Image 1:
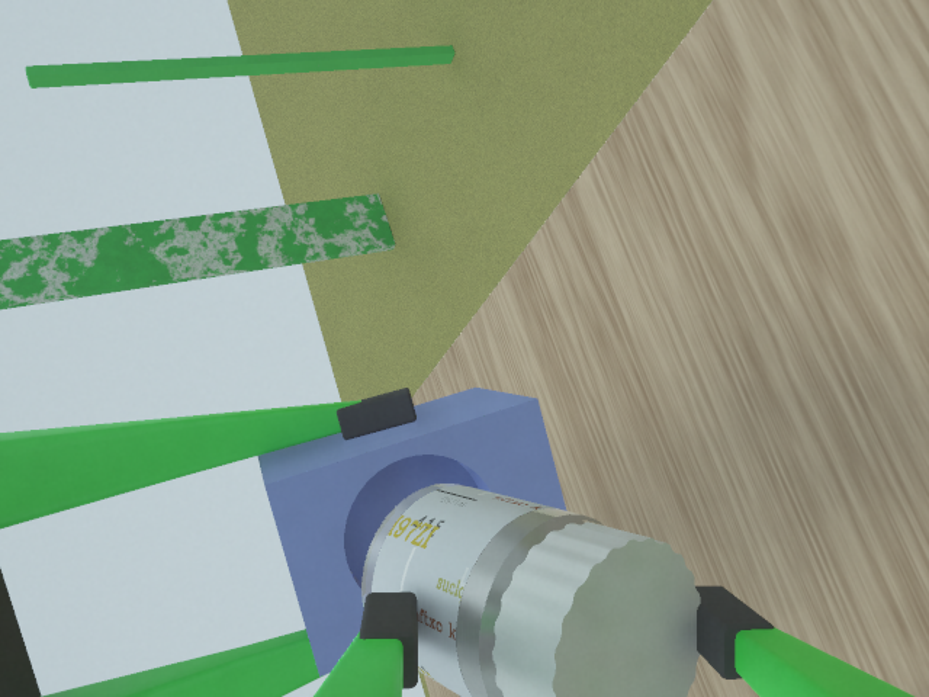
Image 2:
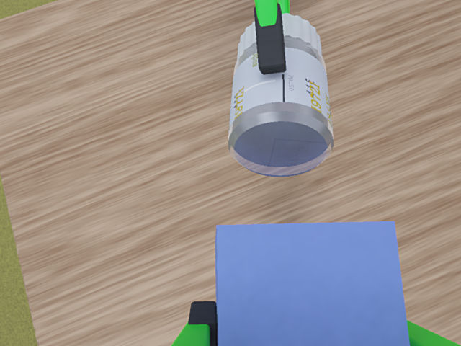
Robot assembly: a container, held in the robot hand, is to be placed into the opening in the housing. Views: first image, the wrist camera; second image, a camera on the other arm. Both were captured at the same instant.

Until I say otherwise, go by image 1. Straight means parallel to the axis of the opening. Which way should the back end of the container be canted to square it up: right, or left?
It should be canted left.

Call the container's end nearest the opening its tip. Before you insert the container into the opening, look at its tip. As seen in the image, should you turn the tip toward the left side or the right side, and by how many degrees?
The right side, 21 degrees

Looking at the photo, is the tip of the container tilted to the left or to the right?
To the left.

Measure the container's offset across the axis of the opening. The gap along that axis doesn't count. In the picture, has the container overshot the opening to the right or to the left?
It has overshot to the left.

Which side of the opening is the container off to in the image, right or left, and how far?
Left, 4.4 mm
